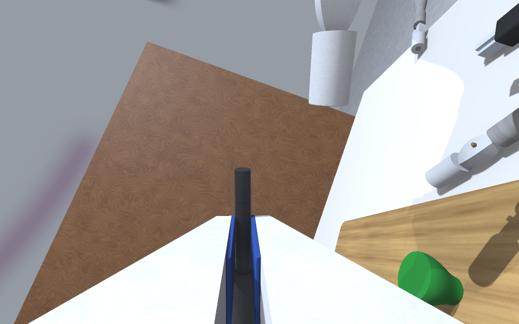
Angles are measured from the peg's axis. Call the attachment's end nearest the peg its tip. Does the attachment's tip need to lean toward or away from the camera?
It needs to lean toward the camera.
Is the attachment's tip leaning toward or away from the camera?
It's leaning away from the camera.
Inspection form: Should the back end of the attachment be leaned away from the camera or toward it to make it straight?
The back end should be leaned 6.7° away from the camera.
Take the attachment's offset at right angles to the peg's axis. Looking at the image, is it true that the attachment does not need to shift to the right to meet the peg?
Yes
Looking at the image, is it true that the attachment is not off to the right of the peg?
No
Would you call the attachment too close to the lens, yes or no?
No
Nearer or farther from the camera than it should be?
farther
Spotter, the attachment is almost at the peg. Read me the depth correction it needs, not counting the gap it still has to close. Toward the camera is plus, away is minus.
+16.8 mm
